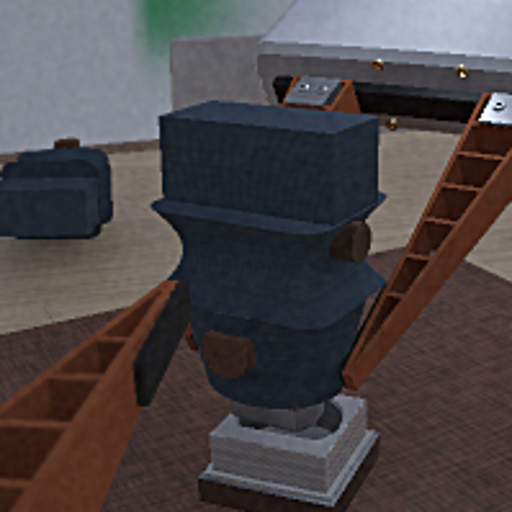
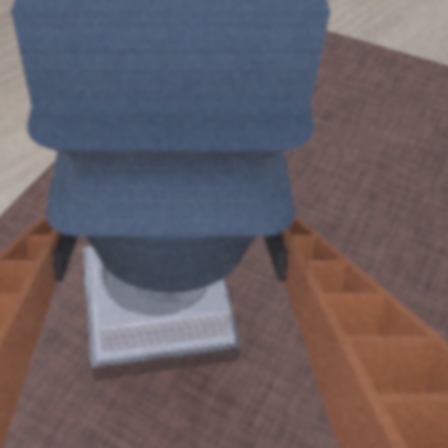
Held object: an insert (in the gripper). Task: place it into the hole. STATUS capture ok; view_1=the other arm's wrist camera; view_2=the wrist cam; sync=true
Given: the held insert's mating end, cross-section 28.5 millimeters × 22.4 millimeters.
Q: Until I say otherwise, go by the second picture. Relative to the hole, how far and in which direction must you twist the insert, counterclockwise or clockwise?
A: Twist it 8.5° counterclockwise.

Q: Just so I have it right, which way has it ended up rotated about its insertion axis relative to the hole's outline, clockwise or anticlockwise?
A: Clockwise

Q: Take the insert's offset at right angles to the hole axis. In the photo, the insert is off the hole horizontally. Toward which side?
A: The right side

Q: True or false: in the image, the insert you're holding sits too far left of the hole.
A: False

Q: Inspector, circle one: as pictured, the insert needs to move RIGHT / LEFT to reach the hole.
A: Left
